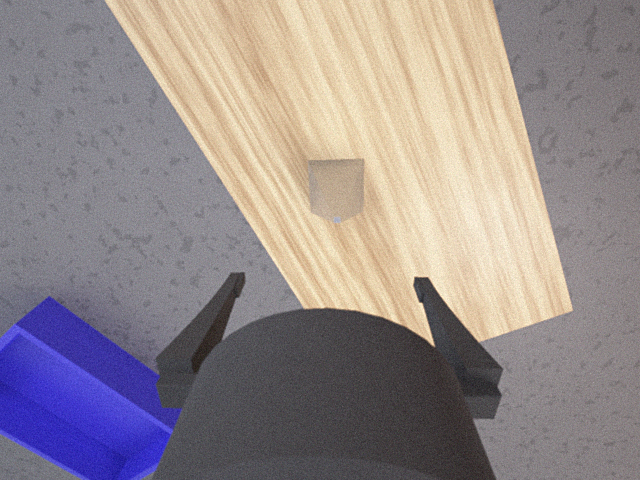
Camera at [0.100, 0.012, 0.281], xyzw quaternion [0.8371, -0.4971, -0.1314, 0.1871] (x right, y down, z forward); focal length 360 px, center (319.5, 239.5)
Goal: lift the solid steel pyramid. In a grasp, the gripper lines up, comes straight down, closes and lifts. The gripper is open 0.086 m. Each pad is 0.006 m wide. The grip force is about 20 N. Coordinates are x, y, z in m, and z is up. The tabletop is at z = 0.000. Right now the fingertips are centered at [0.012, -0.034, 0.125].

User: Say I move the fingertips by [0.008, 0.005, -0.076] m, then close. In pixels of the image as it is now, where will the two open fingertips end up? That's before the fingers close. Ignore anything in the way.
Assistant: [267, 206] and [392, 209]

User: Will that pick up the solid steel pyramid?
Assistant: Yes.

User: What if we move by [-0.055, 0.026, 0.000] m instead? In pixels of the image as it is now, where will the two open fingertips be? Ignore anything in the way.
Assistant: [165, 328] and [317, 333]

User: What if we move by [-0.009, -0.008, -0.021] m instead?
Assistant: [260, 274] and [408, 277]
